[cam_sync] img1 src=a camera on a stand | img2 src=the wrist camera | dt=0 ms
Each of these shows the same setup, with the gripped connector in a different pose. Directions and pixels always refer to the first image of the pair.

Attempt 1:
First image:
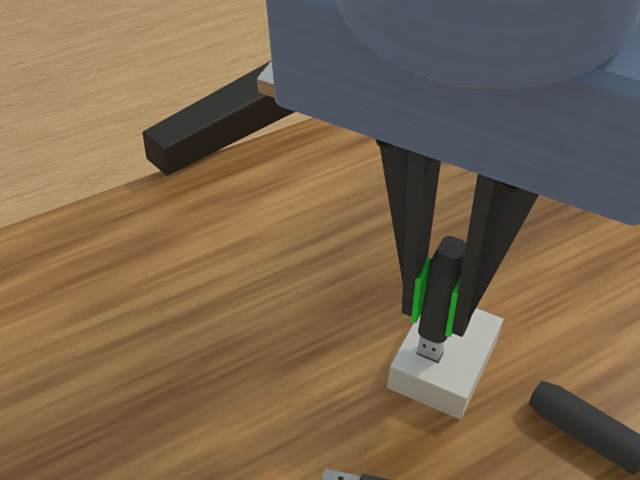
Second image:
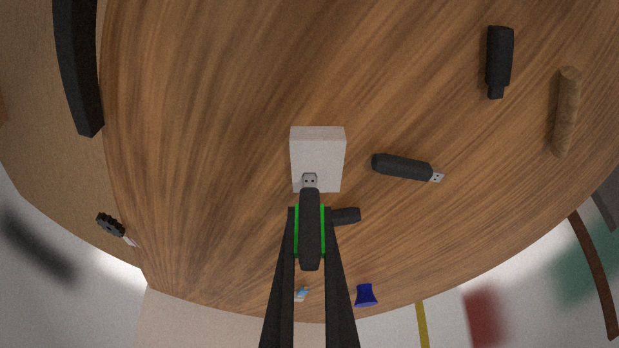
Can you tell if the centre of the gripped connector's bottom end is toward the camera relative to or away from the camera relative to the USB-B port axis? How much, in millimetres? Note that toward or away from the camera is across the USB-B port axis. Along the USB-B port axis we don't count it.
0.0 mm

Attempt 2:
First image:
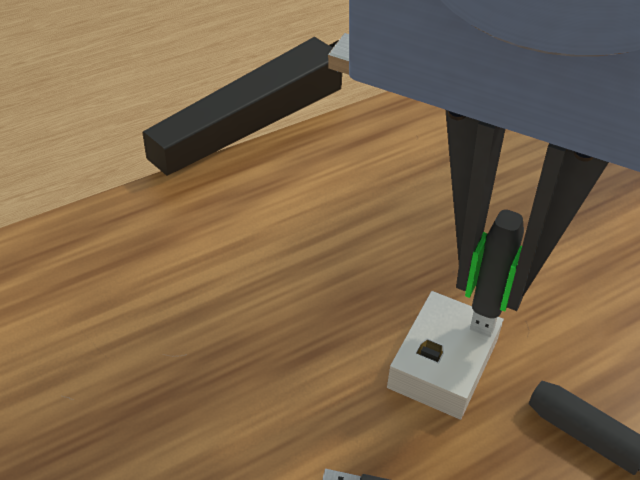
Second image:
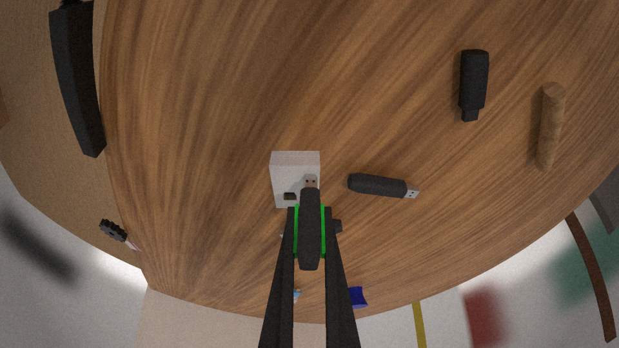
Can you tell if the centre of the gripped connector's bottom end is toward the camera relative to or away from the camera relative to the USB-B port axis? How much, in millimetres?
away, 15.1 mm
